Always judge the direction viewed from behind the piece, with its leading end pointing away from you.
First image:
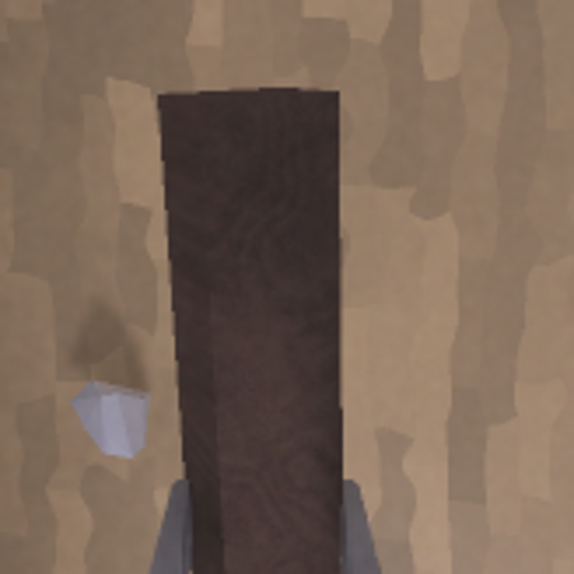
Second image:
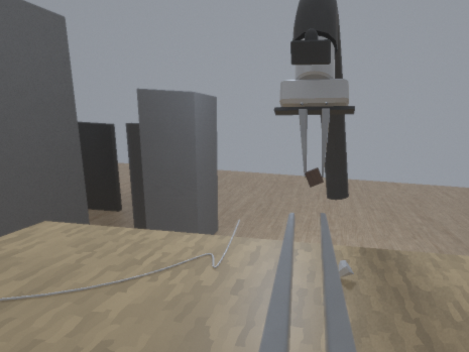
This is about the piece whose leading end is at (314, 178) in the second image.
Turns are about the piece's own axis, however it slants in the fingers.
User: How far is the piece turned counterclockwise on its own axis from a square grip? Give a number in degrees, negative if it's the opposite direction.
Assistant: -21

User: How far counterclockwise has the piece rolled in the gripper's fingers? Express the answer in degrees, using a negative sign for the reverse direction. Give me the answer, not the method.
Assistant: -21
